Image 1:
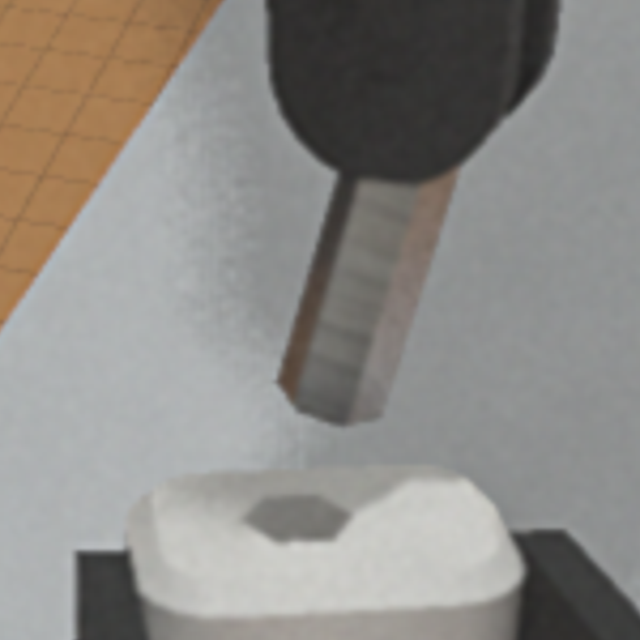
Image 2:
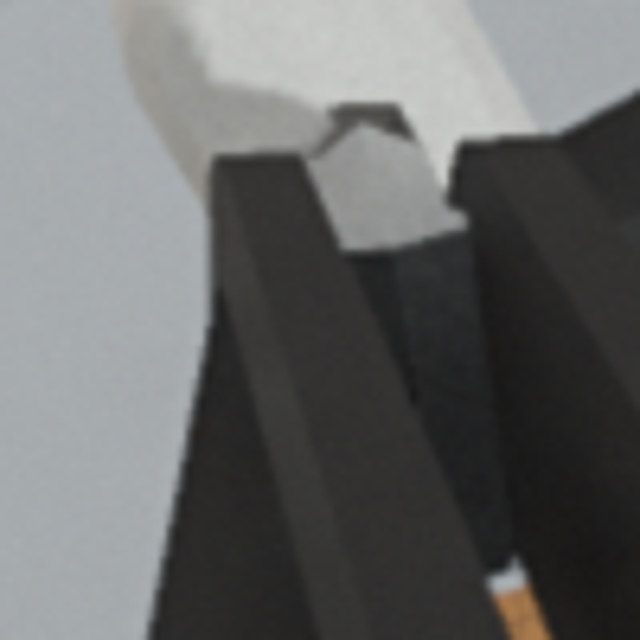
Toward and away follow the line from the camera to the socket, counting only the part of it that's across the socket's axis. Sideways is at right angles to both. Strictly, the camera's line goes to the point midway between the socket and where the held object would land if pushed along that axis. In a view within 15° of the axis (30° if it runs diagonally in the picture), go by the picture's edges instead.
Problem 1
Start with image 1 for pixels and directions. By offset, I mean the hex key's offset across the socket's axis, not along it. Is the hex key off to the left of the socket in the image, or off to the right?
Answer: It's off to the right.
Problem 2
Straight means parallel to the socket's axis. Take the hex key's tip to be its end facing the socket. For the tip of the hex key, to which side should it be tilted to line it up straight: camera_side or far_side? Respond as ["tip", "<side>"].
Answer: ["tip", "far_side"]
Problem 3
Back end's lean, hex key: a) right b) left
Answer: a
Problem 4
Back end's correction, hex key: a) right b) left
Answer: b
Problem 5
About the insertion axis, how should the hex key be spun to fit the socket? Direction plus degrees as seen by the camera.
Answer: CCW 21°
